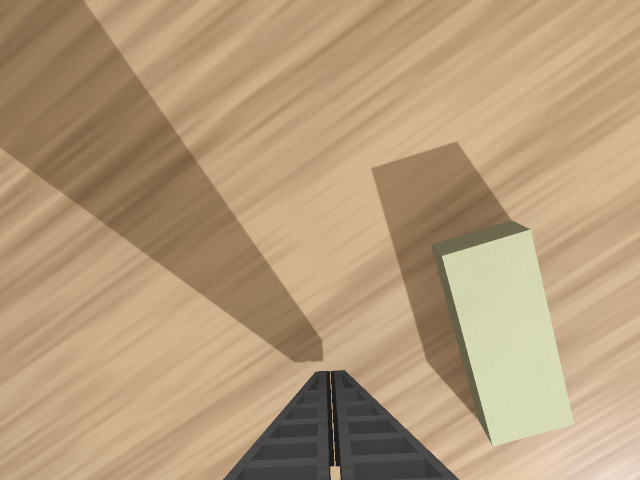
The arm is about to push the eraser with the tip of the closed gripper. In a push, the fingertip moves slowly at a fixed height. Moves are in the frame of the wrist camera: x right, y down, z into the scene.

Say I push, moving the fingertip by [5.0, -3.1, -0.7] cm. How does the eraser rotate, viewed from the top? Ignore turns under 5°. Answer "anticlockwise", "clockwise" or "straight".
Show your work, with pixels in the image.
The push goes from [330, 381] to [523, 269].
In the image, it goes mostly right.
The center of mass is at [502, 334]. Projected to the push's height, it's at [499, 331].
The push's line passes above the center of mass.
Pushing right, above the center of mass, turns it clockwise.
Answer: clockwise
